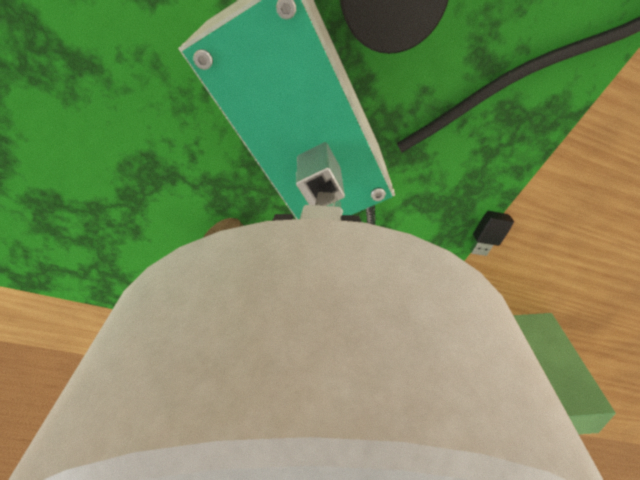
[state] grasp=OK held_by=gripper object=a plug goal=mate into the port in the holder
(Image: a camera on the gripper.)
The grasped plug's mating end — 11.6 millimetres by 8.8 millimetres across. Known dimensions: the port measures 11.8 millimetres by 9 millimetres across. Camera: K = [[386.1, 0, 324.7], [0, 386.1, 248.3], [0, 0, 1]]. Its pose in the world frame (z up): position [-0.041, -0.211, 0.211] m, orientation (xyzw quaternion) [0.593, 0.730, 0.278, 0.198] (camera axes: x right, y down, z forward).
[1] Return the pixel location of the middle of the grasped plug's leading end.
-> (326, 205)
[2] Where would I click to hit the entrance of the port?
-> (320, 190)
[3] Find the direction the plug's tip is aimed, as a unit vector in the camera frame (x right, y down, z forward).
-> [0.10, -0.54, 0.84]
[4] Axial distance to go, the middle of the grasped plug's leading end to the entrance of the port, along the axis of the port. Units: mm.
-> 3.8 mm
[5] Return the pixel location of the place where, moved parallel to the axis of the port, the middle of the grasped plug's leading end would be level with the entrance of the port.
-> (326, 200)
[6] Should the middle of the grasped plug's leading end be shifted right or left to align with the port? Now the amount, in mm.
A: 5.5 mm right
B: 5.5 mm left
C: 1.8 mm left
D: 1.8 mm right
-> C
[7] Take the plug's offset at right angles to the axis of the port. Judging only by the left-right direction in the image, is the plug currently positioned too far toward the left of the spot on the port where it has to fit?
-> No
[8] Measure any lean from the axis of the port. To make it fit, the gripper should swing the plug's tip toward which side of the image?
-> Left
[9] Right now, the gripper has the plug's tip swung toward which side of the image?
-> Right
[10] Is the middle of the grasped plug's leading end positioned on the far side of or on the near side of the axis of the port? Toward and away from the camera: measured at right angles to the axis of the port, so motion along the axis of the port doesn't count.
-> Far side
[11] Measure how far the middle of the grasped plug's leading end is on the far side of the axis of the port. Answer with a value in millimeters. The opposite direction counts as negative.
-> +4.6
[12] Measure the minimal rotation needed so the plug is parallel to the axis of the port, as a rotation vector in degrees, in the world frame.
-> [-9, 5, 0]
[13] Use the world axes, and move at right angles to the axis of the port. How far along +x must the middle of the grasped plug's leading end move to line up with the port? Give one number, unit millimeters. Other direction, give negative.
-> -4.0
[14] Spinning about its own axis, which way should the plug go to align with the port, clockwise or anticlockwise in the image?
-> It should go anticlockwise.
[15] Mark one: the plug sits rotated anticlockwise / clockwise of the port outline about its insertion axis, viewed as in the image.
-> clockwise
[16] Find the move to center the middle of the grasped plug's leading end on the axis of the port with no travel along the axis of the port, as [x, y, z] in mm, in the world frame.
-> [-4.0, -3.0, 0.0]
